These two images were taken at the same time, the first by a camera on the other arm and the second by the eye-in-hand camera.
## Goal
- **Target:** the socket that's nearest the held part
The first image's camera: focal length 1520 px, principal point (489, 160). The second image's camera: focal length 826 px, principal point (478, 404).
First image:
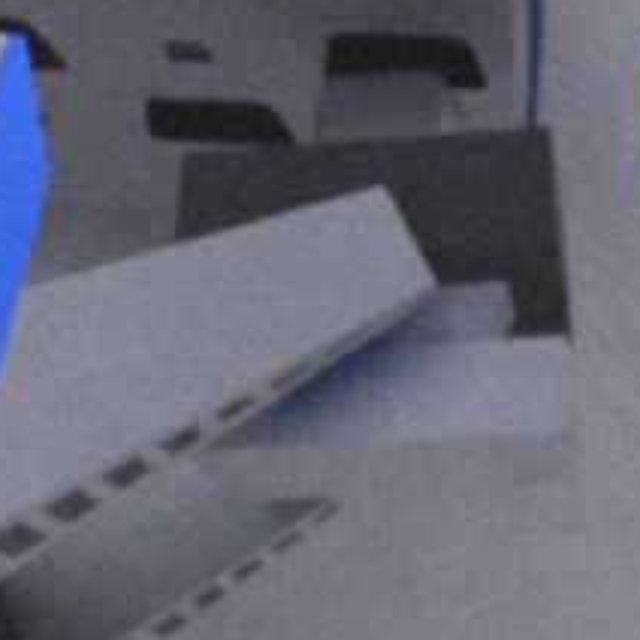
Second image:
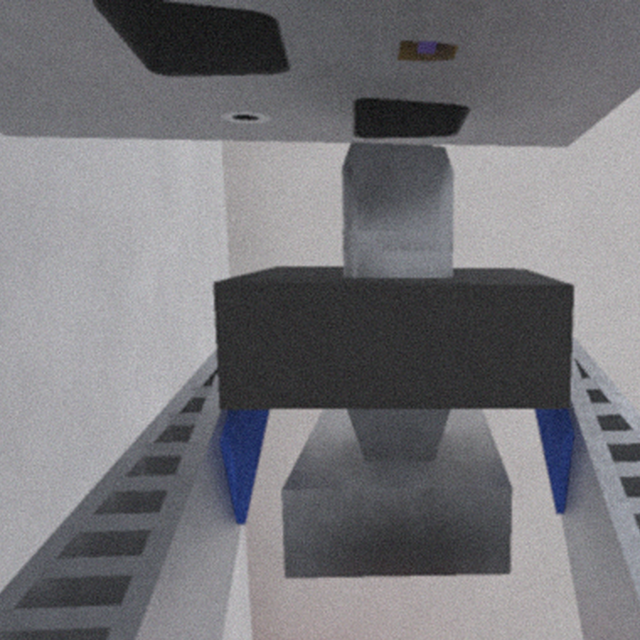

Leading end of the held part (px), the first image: (388, 93)
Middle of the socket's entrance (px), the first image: (402, 61)
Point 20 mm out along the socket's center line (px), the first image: (392, 164)
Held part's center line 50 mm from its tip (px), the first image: (391, 367)
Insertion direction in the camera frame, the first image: [0.06, -0.90, 0.42]
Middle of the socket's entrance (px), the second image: (408, 121)
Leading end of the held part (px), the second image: (399, 150)
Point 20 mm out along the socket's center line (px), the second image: (411, 236)
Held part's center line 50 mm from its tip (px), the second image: (401, 429)
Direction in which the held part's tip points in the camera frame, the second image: [0.01, -0.98, -0.20]
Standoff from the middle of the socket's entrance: 5.5 mm
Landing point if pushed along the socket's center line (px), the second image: (398, 118)
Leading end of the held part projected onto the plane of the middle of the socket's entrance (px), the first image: (391, 66)
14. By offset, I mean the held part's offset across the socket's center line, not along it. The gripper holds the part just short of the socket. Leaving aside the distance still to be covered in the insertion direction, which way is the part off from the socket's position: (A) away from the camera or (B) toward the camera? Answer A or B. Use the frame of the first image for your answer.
A
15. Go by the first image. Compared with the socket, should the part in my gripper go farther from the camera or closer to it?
It should go closer to the camera.
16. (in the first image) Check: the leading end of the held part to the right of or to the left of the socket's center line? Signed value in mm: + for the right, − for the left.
-1.9
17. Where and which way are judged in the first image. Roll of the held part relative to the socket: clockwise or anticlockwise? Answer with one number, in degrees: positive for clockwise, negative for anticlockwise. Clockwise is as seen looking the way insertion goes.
-4
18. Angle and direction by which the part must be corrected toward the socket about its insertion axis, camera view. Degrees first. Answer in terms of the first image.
4° clockwise
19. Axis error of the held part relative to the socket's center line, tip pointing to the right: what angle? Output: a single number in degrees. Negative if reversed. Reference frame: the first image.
-6
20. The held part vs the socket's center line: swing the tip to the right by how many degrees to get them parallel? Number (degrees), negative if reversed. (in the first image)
6
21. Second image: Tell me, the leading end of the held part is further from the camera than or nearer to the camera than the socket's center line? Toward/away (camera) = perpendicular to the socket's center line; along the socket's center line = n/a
Nearer
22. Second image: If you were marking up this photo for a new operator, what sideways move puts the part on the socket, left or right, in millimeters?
Right, 1.8 mm
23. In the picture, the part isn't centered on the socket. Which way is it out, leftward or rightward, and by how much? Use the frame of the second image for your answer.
Leftward, 1.8 mm
